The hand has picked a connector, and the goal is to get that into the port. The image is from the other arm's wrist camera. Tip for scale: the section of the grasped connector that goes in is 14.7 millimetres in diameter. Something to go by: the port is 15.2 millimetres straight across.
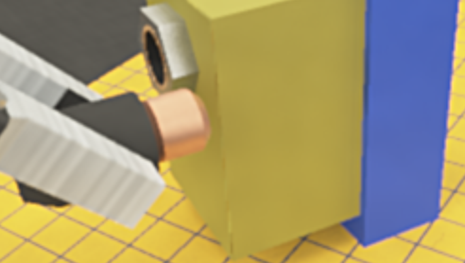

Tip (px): [201, 117]
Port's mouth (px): [154, 57]
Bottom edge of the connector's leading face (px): [207, 138]
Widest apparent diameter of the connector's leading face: 45 px
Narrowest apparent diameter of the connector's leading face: 13 px
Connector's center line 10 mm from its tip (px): [160, 129]
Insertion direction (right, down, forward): [0.91, -0.27, 0.32]
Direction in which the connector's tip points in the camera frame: [0.91, -0.27, 0.32]
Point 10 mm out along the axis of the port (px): [118, 67]
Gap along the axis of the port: 1.1 mm
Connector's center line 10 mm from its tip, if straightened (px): [160, 129]
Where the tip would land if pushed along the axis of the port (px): [205, 115]

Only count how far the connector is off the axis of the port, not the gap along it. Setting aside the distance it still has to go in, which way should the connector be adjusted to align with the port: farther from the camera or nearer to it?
Farther

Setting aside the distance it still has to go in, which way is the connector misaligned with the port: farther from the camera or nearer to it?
Nearer
